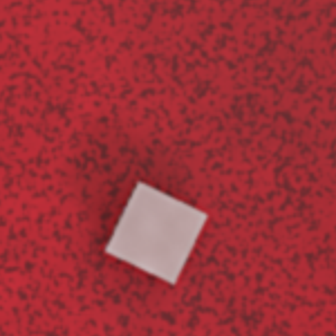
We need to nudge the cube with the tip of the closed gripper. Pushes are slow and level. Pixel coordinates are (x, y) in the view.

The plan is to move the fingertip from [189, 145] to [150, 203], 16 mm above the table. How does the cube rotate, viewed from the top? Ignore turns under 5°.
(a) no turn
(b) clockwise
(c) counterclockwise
c

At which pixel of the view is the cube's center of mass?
[153, 232]

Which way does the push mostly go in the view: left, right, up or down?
down
